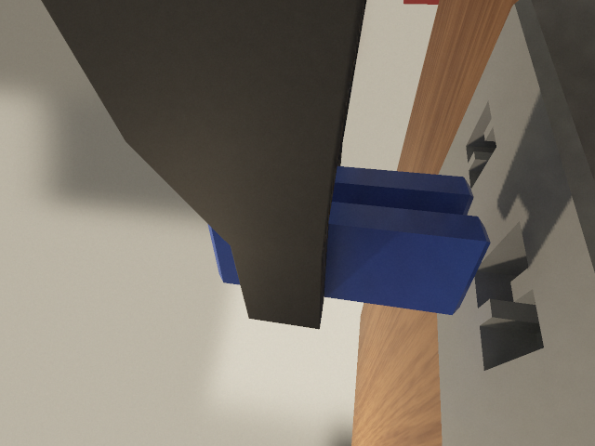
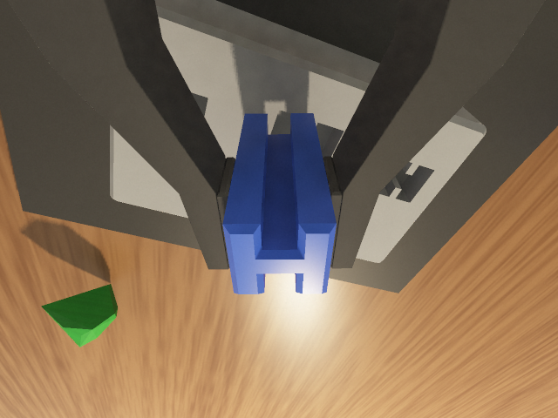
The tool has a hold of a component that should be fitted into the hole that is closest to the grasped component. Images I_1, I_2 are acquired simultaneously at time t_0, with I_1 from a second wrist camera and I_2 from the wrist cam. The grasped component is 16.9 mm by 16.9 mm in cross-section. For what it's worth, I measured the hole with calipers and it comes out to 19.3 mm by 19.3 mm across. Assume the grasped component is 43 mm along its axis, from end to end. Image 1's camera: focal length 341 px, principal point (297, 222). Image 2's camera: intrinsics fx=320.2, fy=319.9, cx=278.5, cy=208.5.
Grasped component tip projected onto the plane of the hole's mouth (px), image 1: (504, 250)
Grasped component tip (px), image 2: (279, 142)
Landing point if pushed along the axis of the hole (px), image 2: (279, 131)
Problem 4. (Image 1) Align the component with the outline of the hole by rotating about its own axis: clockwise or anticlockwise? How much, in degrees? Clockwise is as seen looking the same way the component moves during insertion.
19° clockwise
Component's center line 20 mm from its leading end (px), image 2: (279, 185)
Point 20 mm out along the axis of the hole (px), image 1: (378, 284)
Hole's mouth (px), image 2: (299, 150)
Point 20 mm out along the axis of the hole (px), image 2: (304, 190)
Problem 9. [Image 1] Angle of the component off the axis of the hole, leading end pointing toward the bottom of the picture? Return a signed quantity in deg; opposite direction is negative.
0
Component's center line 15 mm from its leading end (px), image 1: (376, 235)
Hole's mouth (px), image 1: (500, 300)
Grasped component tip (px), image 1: (464, 245)
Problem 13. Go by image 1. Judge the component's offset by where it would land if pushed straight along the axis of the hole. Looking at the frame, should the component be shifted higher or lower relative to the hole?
Lower
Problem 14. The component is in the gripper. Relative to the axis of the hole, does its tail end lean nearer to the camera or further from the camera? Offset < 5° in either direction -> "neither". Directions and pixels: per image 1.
neither
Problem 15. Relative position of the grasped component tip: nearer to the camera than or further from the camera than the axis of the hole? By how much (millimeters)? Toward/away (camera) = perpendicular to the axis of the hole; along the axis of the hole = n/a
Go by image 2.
6 mm nearer
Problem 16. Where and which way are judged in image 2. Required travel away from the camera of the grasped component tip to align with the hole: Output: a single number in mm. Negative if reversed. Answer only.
+6
